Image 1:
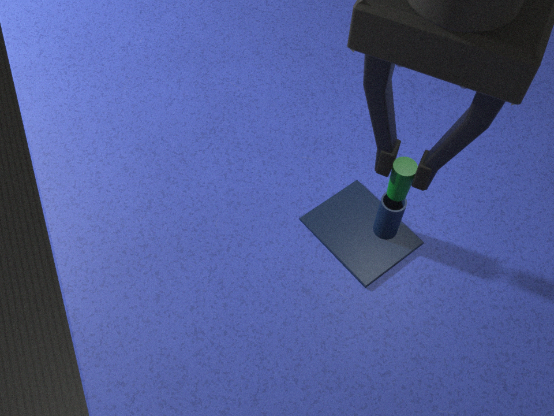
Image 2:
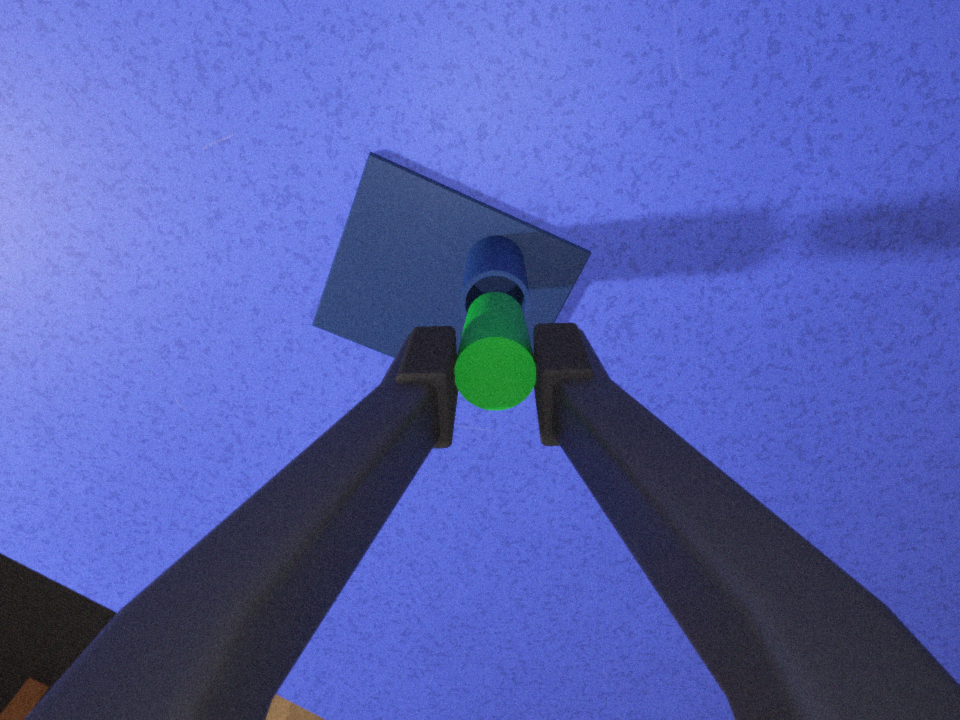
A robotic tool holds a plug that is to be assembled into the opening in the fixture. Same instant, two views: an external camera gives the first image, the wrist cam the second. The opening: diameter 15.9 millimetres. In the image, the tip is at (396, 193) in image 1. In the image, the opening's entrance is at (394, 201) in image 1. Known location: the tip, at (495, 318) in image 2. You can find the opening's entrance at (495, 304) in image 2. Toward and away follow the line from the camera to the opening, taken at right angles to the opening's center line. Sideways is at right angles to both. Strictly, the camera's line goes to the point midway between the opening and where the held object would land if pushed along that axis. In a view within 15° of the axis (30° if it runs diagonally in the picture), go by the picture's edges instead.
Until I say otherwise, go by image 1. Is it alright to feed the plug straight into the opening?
Yes. It's lined up and straight, so guide it straight in.
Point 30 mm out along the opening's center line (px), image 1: (402, 175)
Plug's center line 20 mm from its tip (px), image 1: (402, 175)
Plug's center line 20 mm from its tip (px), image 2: (495, 352)
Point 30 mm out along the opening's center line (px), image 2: (495, 352)
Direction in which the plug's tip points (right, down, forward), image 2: [0.02, -0.43, 0.90]
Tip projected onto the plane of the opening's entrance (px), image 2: (495, 304)
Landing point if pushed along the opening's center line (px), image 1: (394, 201)
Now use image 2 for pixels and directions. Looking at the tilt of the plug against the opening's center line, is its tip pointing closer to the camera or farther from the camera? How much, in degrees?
0°
